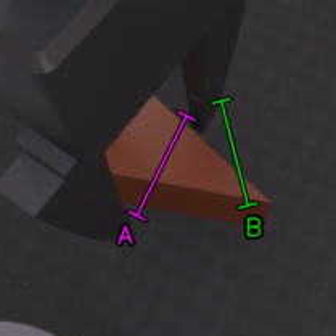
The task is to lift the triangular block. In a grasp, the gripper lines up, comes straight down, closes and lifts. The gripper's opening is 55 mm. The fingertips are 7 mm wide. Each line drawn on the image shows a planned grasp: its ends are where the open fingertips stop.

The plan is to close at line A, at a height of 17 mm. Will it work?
Yes.
